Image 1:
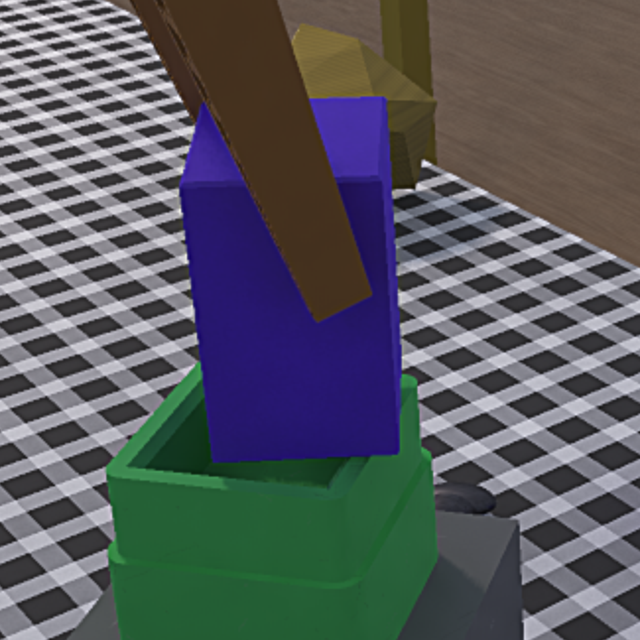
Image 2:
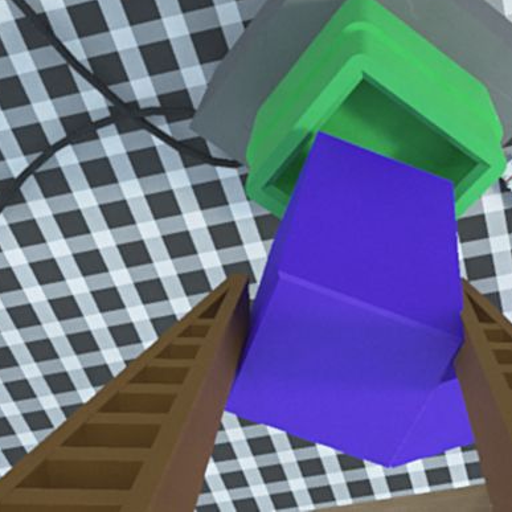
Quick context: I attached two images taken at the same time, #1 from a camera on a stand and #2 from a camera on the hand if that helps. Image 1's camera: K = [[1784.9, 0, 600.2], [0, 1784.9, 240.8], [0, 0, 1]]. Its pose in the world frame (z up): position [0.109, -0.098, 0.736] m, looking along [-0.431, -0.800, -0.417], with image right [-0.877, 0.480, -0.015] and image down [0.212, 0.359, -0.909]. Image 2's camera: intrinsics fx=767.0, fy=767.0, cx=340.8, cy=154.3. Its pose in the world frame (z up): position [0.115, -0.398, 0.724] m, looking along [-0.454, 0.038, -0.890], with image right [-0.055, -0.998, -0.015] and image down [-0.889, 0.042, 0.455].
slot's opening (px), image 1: (267, 423)
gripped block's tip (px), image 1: (311, 409)
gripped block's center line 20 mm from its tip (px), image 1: (304, 322)
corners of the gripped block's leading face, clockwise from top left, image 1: (234, 366), (398, 360), (395, 455), (217, 463)
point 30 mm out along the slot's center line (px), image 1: (253, 287)
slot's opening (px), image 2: (374, 178)
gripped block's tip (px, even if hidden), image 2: (359, 212)
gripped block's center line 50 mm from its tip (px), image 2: (341, 344)
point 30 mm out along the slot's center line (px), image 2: (378, 245)
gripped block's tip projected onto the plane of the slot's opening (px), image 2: (359, 206)
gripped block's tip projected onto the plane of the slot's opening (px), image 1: (313, 422)
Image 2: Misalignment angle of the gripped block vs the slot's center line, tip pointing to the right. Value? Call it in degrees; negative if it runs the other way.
4
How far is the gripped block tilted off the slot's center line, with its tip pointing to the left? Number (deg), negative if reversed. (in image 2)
-4
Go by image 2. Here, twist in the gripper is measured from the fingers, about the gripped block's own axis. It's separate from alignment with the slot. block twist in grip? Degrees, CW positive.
+20°
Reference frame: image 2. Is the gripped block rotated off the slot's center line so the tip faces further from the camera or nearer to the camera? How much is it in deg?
further, 1 degree
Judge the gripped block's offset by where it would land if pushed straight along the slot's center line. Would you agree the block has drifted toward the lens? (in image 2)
No
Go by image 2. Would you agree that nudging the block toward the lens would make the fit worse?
No
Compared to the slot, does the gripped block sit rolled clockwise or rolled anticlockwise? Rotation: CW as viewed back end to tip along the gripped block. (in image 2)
anticlockwise
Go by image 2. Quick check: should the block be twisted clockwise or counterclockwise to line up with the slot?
clockwise
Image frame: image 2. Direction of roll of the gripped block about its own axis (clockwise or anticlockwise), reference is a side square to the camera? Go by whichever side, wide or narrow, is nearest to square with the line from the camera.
clockwise
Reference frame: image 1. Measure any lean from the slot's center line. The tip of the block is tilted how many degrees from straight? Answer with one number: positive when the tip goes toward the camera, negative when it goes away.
-4°
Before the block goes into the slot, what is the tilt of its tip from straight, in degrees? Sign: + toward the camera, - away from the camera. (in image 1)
-4°
